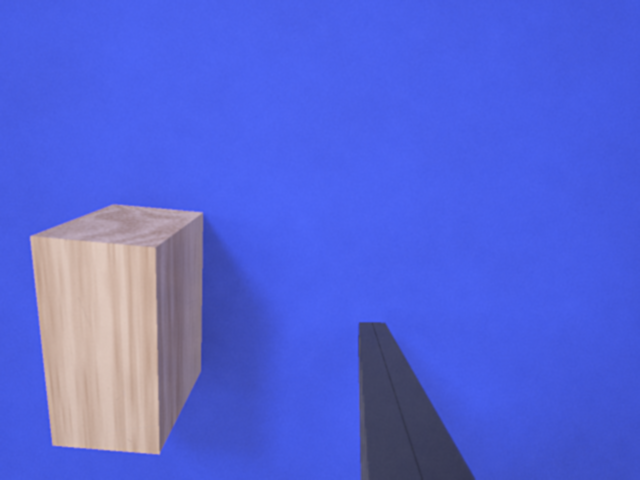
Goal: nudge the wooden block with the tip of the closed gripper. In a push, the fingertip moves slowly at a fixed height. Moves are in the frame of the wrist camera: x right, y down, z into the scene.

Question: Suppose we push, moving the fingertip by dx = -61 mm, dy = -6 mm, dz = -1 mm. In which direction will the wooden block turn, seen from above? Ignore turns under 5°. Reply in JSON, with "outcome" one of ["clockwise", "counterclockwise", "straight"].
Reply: {"outcome": "straight"}
